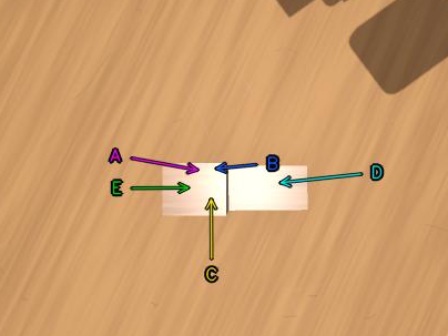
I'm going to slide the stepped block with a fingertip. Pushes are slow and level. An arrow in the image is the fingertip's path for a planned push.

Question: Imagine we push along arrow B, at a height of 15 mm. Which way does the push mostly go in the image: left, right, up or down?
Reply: left

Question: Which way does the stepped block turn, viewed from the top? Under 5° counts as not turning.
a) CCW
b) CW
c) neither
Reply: a
